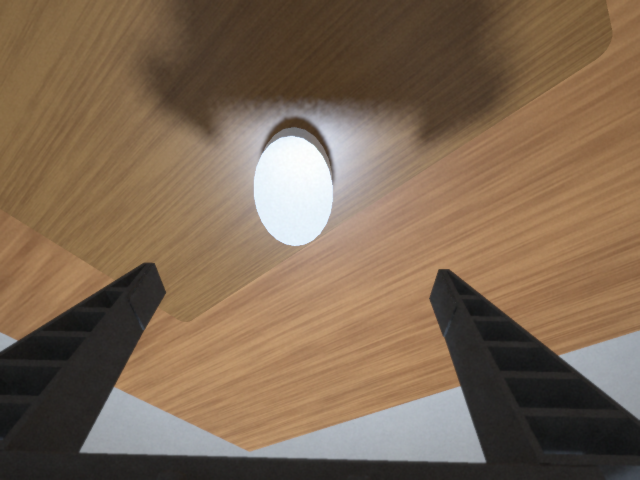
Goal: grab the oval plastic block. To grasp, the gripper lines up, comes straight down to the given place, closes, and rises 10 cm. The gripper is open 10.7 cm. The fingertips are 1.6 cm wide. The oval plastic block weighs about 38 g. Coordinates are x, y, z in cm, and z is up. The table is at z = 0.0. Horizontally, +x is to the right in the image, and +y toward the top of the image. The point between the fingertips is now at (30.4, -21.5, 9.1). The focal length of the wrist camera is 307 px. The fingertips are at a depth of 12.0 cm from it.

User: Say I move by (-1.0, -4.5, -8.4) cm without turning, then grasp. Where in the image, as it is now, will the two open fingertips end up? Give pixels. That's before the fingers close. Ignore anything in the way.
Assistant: (218, 242) and (371, 245)

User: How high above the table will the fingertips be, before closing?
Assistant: 0.7 cm

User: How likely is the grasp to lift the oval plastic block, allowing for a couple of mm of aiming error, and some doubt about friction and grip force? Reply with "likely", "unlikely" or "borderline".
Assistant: unlikely

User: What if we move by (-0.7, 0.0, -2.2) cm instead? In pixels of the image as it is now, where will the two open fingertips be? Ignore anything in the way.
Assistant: (167, 244) and (404, 249)

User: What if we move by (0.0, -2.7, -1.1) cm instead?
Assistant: (188, 304) and (414, 309)

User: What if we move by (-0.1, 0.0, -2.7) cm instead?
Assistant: (184, 238) and (415, 243)

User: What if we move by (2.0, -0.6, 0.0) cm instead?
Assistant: (215, 290) and (480, 296)
